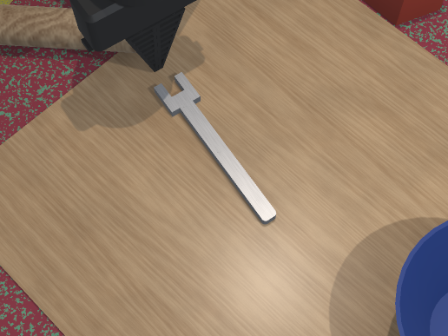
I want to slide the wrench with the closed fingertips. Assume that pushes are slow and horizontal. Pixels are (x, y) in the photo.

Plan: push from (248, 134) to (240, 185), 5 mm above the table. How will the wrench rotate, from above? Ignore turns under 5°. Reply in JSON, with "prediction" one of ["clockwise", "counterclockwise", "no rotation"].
{"prediction": "clockwise"}
